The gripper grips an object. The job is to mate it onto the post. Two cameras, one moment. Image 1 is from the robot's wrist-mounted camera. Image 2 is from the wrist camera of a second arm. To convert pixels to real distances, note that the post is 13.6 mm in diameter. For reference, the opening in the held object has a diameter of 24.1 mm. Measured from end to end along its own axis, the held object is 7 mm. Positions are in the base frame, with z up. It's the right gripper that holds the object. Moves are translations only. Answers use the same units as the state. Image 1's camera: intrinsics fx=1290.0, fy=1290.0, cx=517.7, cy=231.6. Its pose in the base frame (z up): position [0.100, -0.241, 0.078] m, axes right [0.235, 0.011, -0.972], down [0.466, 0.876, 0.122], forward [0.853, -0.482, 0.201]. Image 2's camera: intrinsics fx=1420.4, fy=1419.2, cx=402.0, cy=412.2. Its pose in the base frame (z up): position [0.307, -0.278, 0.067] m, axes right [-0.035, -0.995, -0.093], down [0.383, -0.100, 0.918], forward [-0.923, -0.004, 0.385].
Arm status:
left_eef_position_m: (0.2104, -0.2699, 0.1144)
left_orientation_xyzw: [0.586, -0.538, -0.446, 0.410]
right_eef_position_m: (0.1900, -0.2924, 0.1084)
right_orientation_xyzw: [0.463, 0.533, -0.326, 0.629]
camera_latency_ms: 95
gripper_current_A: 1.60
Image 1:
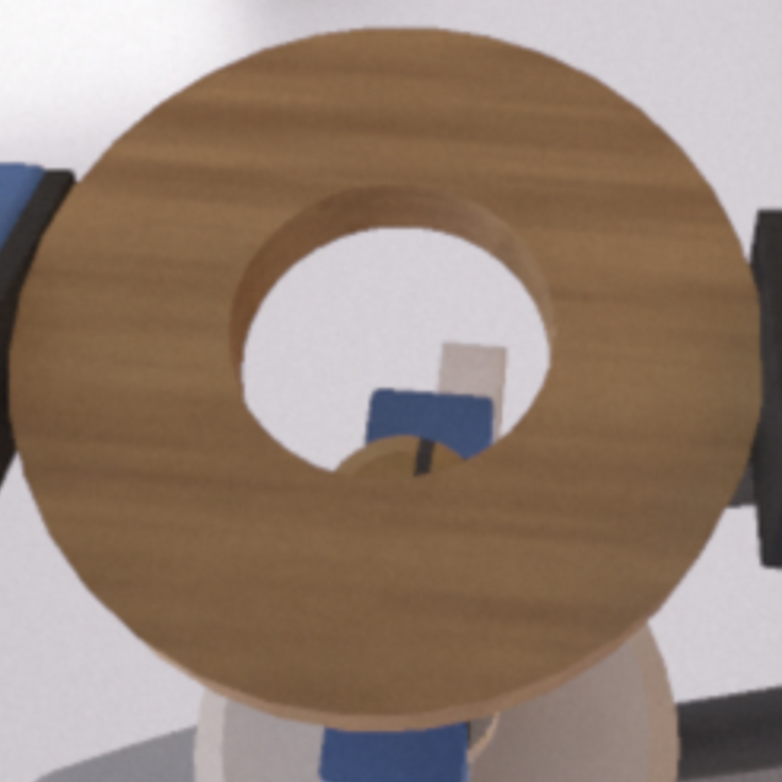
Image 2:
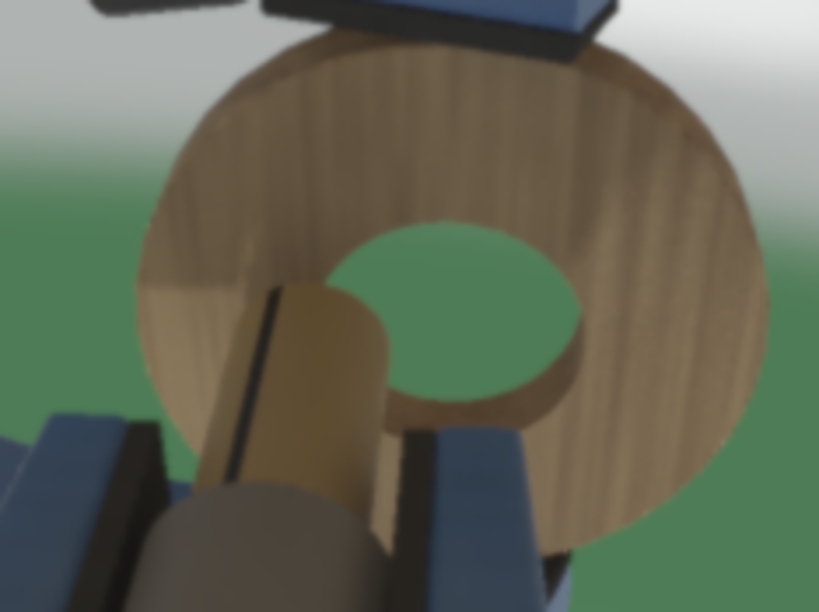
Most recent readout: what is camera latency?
95 ms

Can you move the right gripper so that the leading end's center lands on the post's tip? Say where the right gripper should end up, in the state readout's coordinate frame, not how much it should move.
(0.1921, -0.2808, 0.1084)

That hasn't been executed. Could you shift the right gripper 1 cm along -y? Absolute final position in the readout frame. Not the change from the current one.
(0.1900, -0.3024, 0.1084)
